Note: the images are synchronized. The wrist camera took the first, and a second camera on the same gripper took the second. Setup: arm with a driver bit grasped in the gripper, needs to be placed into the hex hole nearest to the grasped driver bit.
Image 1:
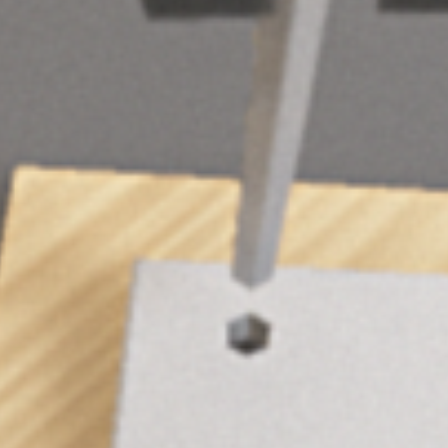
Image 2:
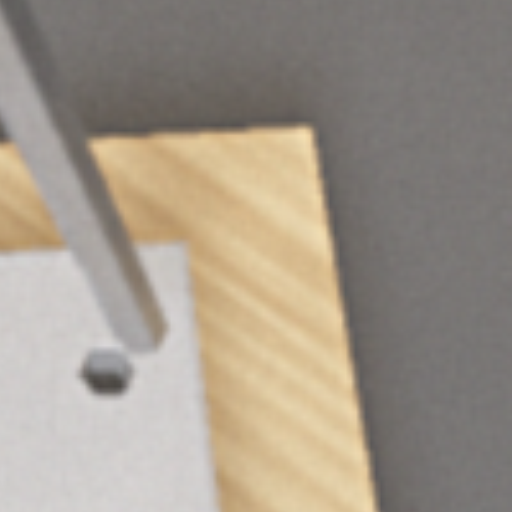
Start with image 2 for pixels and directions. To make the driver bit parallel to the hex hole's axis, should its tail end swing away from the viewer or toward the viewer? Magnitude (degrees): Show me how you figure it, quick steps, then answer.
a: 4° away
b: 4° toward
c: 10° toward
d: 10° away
Tip at [142, 332]
30 mm back along its center line: [64, 170]
If it were straight, that would be at [171, 148]
The difference has a component of 30.6 px toward the viewer
At about 14.17 px/mm, that's 30.6 / 14.17 = 2.2 mm
Its tail end leans asin(2.2 / 30) = 4° that way, so its tip points away from the viewer
=> a

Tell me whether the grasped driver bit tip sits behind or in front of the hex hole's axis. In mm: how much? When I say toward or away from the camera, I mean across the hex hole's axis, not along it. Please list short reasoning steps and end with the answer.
Image 2: tip at [142, 332], hex hole at [107, 371]
Image 1: tip at [252, 268], hex hole at [248, 333]
Let g be the gap along the axis, d the offset away from image 2's camera, and s the offset to the right in image 2
s ≈ 2.3 mm
In image 2 it looks 3.3 mm out along the axis: 0.36 g + 0.93 d - 0.02 s = 3.3
In image 1 it looks 5.7 mm out along the axis: 0.47 g + 0.19 d + 0.86 s = 5.7
Solving: g = 7.7 mm, d = 0.6 mm
=> behind, 0.6 mm

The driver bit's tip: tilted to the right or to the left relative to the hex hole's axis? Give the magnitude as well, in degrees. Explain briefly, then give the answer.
Tip at [142, 332]
30 mm back along its center line: [64, 170]
If it were straight, that would be at [171, 148]
The difference has a component of 102.6 px to the left
At about 16.05 px/mm, that's 102.6 / 16.05 = 6.4 mm
Its tail end leans asin(6.4 / 30) = 12° that way, so its tip points to the right
=> right, 12°
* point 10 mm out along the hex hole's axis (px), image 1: [251, 279]
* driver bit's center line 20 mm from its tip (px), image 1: [263, 191]
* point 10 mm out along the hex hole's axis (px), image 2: [113, 323]
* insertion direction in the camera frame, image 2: [0.00, 0.52, 0.85]
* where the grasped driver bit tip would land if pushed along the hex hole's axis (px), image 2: [136, 369]
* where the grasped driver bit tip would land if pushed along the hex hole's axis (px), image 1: [249, 311]

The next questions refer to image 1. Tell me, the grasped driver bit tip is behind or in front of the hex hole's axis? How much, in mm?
behind, 2.3 mm
